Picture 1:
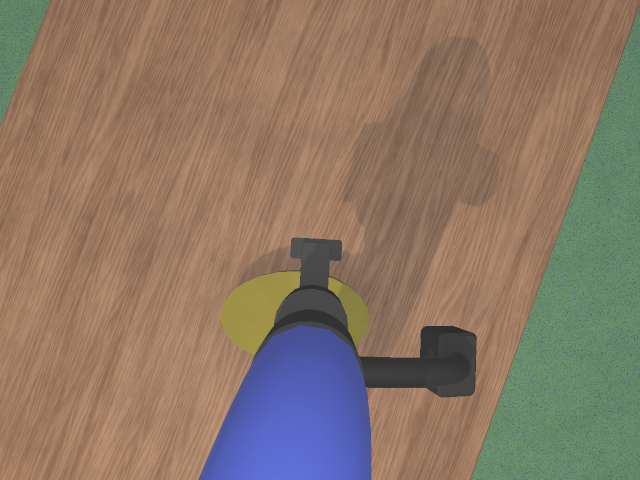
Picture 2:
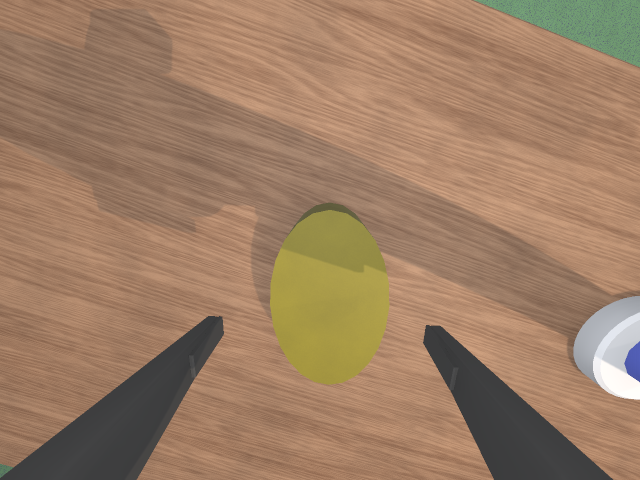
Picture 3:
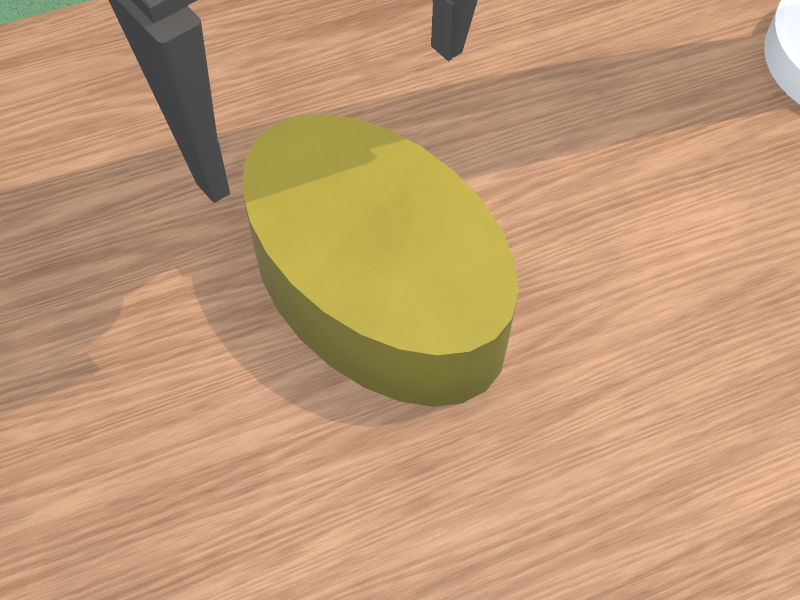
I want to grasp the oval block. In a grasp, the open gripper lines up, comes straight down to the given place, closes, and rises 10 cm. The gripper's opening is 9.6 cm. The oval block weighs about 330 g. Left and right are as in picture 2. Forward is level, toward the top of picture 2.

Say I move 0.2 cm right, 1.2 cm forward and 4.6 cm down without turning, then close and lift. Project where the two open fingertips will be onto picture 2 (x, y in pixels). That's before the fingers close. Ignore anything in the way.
(254, 266) and (402, 271)

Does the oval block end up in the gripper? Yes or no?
No

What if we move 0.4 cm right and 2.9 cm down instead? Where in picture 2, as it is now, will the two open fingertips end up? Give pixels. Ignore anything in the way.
(249, 296) and (411, 303)

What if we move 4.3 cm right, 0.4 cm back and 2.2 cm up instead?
(310, 368) and (558, 380)
